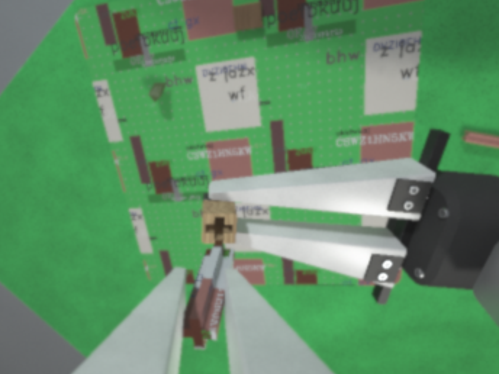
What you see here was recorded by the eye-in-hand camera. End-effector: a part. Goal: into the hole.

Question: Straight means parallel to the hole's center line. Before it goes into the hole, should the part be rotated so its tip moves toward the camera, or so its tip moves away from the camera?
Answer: It should be rotated so its tip moves toward the camera.
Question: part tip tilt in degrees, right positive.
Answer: 10.9
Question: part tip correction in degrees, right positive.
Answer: -10.9
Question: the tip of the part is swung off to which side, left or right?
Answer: right
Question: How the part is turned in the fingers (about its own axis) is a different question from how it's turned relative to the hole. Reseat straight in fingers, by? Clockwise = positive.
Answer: +8.1°
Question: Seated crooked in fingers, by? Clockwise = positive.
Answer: -8.1°
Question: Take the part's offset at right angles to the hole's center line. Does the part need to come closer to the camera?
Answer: No.
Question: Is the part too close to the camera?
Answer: Yes.
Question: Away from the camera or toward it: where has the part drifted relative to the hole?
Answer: Toward it
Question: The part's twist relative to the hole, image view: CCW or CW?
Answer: CCW
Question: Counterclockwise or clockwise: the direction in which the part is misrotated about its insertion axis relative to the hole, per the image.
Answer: counterclockwise
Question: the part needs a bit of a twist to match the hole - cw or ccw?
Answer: cw
